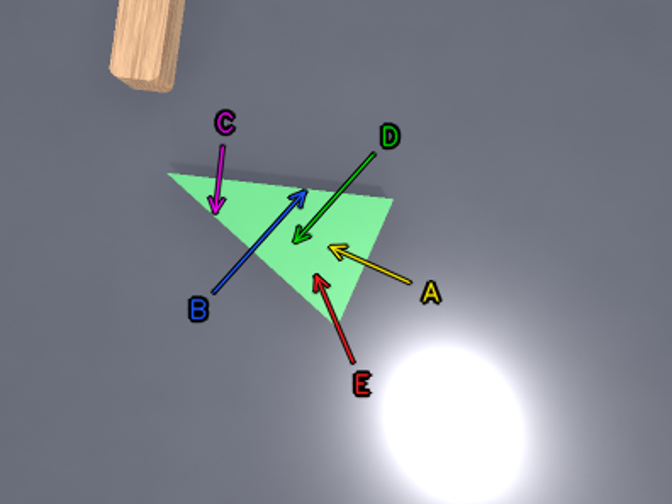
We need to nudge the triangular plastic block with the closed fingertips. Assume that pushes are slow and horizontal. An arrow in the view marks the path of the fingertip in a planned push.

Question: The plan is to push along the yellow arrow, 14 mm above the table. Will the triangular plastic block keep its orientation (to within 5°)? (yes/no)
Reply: yes
